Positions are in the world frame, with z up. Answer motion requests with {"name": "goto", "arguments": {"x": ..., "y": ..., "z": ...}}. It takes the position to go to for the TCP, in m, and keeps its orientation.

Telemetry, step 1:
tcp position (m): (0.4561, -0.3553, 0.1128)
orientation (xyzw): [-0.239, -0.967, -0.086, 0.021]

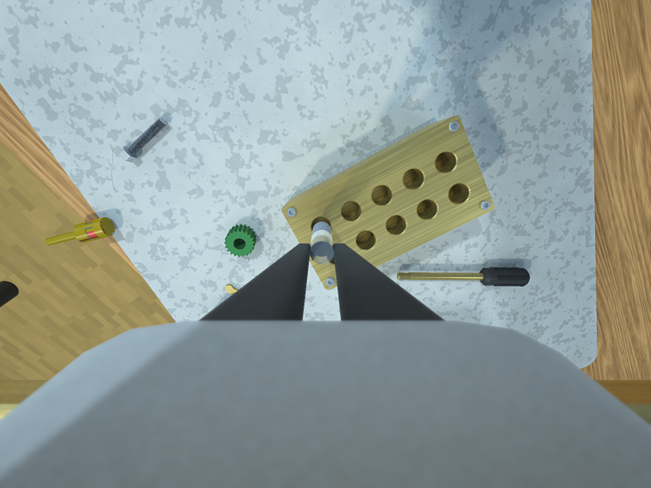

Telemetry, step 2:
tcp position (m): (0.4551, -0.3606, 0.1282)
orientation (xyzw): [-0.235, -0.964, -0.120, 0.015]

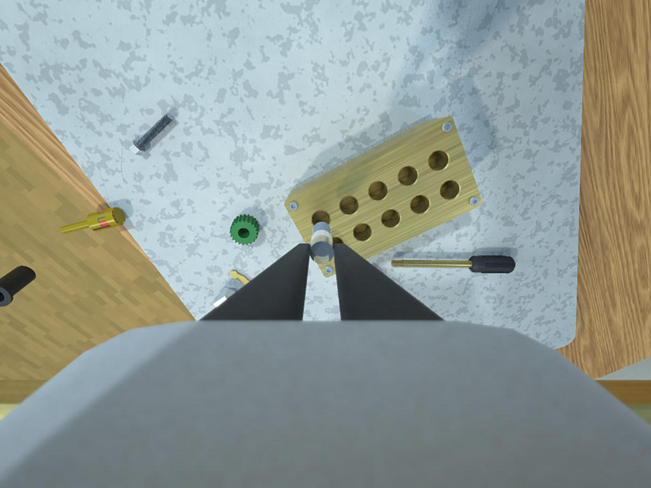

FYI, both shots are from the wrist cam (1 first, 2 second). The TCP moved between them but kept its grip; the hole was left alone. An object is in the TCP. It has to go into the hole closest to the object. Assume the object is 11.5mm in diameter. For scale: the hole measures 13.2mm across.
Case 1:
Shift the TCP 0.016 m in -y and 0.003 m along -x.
{"name": "goto", "arguments": {"x": 0.4521, "y": -0.3766, "z": 0.1282}}
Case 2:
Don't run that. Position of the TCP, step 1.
(0.4561, -0.3553, 0.1128)
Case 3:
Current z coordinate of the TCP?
0.1282
